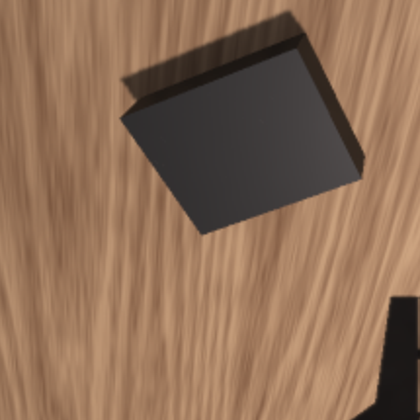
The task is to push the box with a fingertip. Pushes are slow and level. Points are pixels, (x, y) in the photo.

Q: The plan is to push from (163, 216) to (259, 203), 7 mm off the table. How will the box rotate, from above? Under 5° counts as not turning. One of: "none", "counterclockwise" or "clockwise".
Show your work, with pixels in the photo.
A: In the photo, it goes mostly right.
The center of mass is at (251, 138). Projected to the push's height, it's at (253, 132).
The push's line passes below the center of mass.
Pushing right, below the center of mass, turns it counterclockwise.
Answer: counterclockwise
